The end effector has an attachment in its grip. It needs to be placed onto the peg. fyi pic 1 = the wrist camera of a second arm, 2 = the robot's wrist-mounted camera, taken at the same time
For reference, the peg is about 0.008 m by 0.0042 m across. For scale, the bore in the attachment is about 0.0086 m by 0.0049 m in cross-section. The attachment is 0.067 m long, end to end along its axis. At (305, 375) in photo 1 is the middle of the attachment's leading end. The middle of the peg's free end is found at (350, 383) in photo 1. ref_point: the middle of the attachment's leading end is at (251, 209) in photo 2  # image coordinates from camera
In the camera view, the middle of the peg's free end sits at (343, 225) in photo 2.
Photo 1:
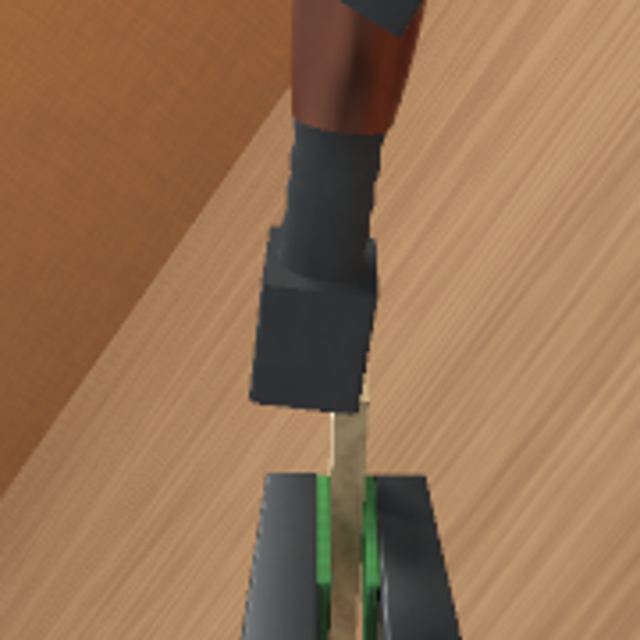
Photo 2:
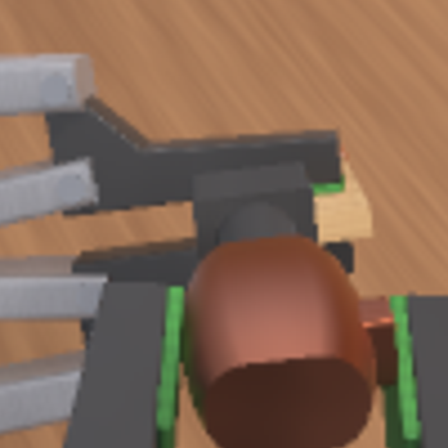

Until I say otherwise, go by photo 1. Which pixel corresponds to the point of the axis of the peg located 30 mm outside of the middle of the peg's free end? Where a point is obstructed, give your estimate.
(361, 143)
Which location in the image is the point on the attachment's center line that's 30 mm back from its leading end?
(343, 100)
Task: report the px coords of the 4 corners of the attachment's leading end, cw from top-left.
(257, 336), (357, 348), (358, 417), (248, 404)
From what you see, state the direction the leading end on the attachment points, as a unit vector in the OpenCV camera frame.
[-0.11, 0.83, 0.55]
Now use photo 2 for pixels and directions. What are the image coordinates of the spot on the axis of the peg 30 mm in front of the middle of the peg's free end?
(361, 271)
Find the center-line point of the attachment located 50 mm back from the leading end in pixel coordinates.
(275, 342)
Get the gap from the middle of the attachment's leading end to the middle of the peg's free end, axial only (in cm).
0.8 cm
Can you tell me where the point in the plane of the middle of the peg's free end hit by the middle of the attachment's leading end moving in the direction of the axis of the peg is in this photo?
(251, 198)
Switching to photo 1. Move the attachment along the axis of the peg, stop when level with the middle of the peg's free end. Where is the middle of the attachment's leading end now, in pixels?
(304, 438)
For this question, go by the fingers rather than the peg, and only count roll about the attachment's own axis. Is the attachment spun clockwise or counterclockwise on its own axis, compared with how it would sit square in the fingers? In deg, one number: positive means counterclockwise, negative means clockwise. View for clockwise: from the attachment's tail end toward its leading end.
9
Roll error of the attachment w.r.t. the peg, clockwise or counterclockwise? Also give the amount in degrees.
Clockwise, 2 deg
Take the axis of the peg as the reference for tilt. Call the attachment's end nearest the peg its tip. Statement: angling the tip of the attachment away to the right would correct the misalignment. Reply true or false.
true
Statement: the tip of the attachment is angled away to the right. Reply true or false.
false
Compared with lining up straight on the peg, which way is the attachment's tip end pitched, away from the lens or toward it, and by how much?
Toward the lens, 2°
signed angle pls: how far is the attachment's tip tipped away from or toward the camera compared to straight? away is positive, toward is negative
-2°
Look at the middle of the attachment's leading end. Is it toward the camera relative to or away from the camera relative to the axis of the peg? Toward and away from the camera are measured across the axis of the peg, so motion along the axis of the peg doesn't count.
Toward
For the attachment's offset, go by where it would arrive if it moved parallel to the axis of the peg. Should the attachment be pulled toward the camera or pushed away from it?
pushed
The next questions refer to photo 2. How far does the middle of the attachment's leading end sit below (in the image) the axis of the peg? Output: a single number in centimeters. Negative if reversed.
-0.4
